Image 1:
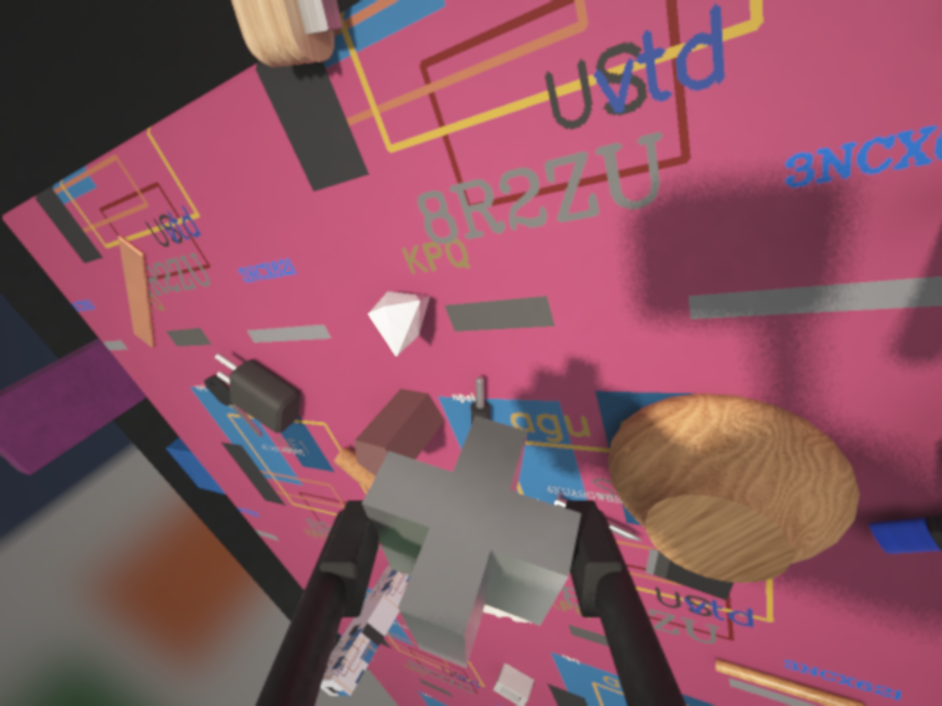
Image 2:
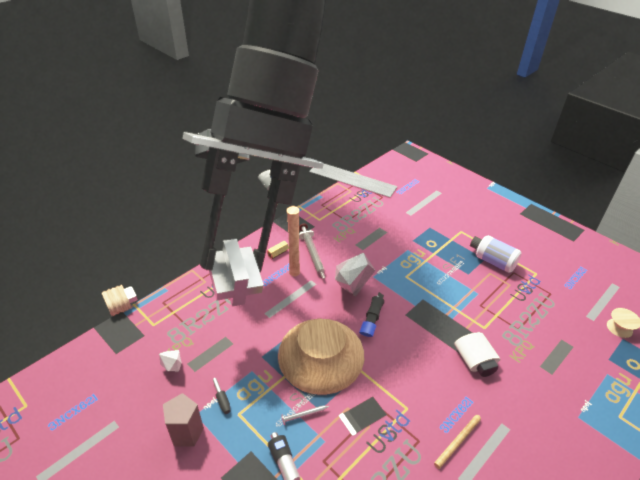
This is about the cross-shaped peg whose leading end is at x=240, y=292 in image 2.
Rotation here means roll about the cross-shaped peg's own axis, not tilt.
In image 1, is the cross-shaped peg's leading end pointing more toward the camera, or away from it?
Away
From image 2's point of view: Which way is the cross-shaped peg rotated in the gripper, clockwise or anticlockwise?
Anticlockwise
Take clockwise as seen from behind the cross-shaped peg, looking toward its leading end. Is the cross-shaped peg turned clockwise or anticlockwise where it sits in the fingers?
Clockwise
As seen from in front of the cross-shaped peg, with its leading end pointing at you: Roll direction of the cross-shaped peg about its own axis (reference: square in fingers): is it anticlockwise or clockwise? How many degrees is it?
19.2 degrees anticlockwise
